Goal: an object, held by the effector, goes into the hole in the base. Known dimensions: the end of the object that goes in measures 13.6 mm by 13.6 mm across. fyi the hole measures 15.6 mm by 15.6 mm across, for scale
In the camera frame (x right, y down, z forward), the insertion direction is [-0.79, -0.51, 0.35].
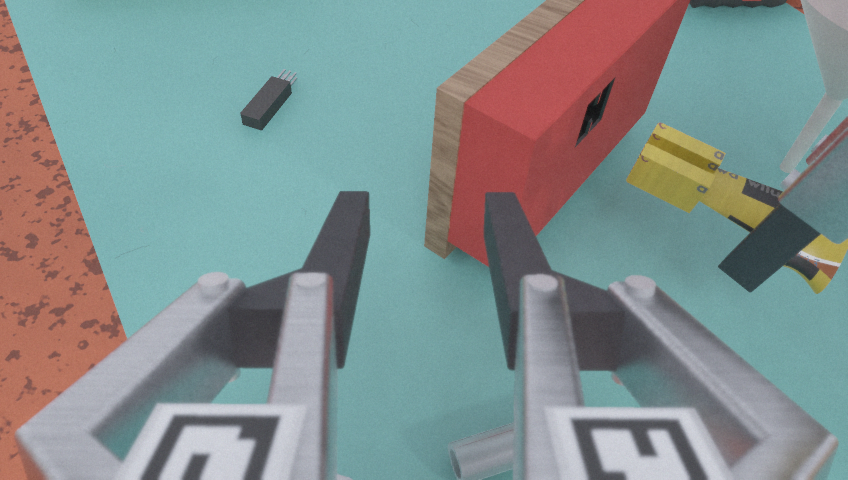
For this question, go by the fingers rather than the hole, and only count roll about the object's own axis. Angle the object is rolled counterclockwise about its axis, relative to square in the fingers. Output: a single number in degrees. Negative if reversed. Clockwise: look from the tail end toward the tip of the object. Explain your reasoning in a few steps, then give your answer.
Across its tip, its midline runs from (633, 167) to (649, 136)
Square in the fingers, that would run from (634, 166) to (649, 138)
So it's rolled about 7° counterclockwise
Final answer: +7
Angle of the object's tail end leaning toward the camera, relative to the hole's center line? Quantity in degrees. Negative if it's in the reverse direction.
-10
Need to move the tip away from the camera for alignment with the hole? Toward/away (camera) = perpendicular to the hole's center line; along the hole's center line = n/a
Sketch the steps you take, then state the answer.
Tip at (641, 151), hole at (594, 112)
Gap along the axis ≈ 18.5 mm
Pushed straight in, it lands at (585, 123)
Its miss has a component of 2.8 px toward the camera
Scale that way ≈ 0.79 px/mm
Offset = 2.8 / 0.79 = 3.5 mm
Final answer: Yes
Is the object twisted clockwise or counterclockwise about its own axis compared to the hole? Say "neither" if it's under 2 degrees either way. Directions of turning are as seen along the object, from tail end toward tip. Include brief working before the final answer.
Across its tip, its midline runs from (633, 167) to (649, 136)
Matched to the hole, that would run from (634, 165) to (648, 138)
So it's rolled about 9° counterclockwise
Final answer: Counterclockwise
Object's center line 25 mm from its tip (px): (723, 191)
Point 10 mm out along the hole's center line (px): (624, 127)
